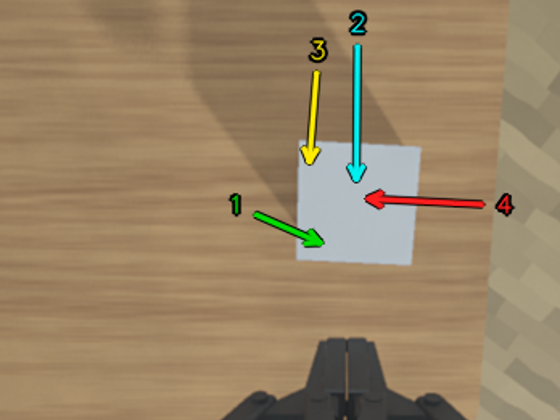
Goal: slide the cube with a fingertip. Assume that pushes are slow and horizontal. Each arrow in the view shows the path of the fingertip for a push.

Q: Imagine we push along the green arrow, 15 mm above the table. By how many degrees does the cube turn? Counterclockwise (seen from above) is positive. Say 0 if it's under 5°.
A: 31
